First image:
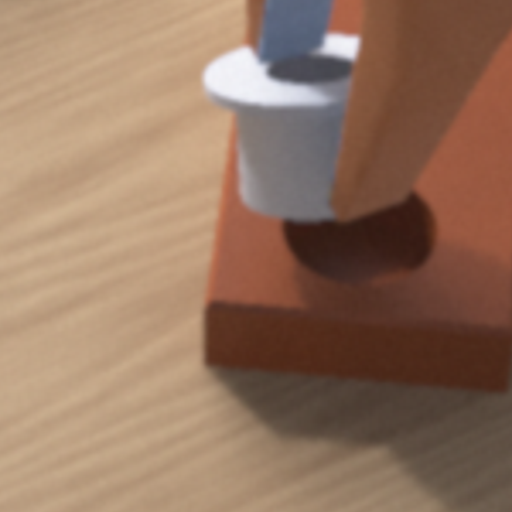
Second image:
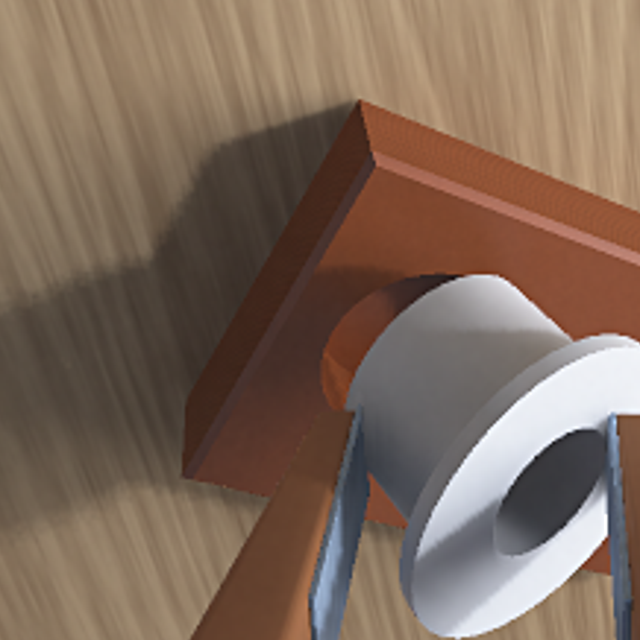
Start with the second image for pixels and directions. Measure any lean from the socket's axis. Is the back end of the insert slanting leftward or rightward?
It slants rightward.

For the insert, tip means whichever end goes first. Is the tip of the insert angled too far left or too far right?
Too far left

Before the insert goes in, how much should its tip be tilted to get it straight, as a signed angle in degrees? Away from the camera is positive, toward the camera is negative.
+10°

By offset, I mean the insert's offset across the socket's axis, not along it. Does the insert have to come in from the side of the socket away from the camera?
No

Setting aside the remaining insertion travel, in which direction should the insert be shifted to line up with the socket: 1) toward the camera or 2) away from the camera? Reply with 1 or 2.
2
